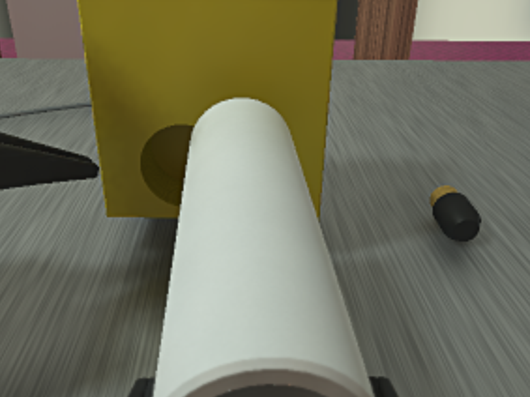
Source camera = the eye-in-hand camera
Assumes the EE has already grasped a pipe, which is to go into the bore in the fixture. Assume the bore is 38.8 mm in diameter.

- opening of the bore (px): (184, 167)

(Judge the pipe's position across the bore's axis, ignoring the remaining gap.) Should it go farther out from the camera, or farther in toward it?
Farther out from the camera, 24.1 mm.

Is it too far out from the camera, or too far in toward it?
Too far in toward the camera, 24.1 mm.
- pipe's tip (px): (241, 147)
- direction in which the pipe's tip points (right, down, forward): [-0.05, -0.49, 0.87]
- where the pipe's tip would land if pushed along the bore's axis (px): (243, 128)
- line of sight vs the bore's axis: 25 degrees
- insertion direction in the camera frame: [0.03, -0.47, 0.88]
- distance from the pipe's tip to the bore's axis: 31.3 mm
